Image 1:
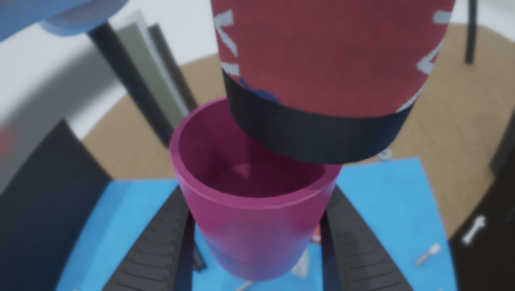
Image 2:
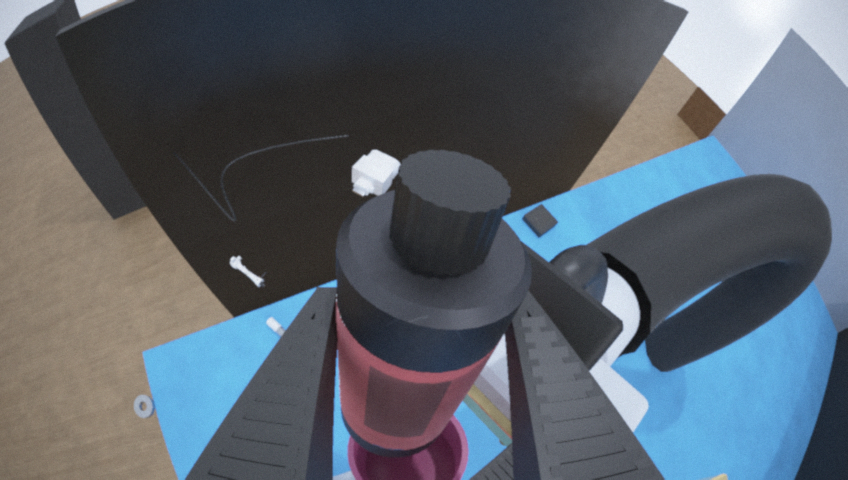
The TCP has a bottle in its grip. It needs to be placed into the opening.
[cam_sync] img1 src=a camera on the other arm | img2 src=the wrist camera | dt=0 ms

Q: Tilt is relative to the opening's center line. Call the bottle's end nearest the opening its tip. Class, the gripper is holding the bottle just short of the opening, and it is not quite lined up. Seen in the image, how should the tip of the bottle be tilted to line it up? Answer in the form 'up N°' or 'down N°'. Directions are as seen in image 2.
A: up 4°
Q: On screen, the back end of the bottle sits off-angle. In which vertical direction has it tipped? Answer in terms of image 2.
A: Up
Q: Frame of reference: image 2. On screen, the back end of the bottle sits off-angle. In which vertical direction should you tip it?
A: Down
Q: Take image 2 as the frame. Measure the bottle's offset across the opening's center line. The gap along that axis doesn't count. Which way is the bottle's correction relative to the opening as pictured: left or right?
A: Right
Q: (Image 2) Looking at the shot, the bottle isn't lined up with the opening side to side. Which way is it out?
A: Left
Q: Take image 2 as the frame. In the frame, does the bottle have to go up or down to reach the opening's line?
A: It has to go down in the frame.
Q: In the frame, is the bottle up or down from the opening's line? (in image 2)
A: It's up from the line in the frame.
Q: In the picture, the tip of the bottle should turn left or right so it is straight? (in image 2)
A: right
